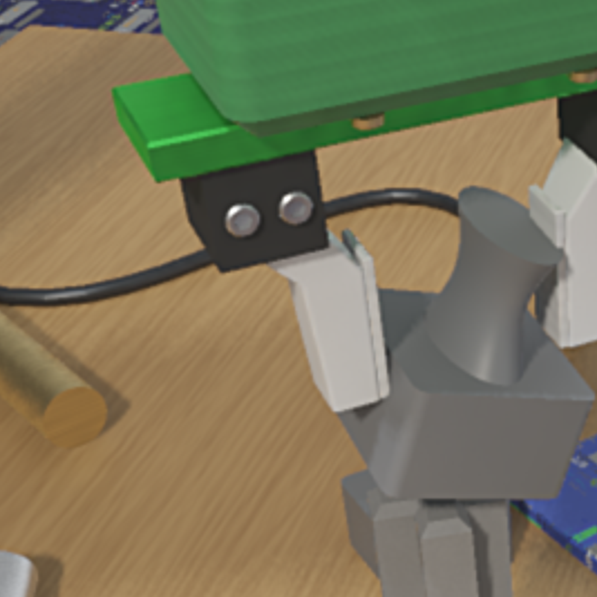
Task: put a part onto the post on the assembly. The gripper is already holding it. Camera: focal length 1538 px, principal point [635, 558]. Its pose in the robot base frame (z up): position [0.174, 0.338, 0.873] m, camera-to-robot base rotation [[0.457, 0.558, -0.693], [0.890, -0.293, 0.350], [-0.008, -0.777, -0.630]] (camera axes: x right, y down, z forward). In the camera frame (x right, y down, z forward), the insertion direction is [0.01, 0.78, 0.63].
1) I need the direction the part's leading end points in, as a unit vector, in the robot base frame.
[-0.07, -0.34, -0.94]
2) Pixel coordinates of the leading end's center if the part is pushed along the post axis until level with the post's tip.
[445, 485]
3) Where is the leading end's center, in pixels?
[440, 443]
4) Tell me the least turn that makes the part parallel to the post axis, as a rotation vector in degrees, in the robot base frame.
[20, -4, 0]
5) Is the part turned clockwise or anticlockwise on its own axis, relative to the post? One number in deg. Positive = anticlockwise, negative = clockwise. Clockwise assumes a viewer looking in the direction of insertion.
13.0
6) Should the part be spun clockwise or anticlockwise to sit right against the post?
clockwise
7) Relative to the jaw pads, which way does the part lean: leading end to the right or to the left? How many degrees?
20.2° left
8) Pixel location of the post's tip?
[435, 487]
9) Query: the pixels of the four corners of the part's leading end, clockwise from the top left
[320, 387], [488, 395], [562, 500], [385, 500]
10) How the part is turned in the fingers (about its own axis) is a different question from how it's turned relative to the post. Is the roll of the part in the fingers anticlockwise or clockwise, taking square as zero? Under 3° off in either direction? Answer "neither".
neither
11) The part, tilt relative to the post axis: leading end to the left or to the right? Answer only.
left
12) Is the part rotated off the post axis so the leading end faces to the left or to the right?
left
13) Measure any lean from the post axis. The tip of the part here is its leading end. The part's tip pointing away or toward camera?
toward
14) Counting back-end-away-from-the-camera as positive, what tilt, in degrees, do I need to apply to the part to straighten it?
-2.3 degrees
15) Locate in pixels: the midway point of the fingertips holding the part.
[465, 357]
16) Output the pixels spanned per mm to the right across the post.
5.4
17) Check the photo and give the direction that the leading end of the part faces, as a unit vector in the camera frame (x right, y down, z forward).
[-0.33, 0.79, 0.52]
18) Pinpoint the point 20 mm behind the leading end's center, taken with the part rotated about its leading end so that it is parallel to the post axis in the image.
[430, 349]
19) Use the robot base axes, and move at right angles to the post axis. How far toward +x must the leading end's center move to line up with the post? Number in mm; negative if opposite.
-0.3
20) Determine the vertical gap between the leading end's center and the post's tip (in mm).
9.4
